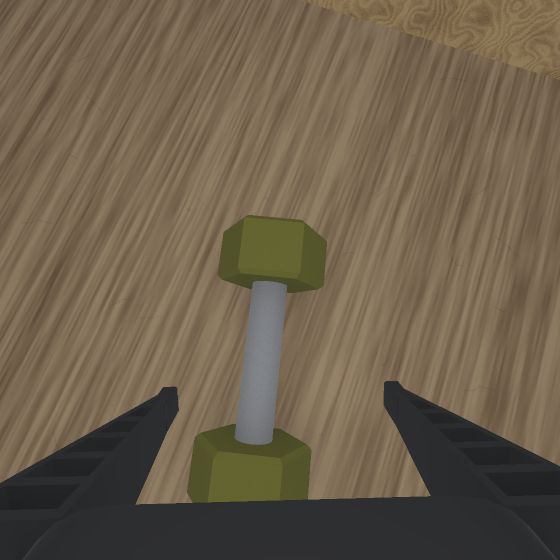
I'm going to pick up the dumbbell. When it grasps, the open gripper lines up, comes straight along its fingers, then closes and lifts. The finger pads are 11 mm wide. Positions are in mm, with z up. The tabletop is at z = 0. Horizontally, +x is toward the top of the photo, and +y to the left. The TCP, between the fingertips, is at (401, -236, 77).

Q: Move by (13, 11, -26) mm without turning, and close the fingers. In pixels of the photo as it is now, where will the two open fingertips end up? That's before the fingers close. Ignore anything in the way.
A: (174, 368) and (349, 363)

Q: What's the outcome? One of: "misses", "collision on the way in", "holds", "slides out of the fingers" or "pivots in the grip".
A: misses
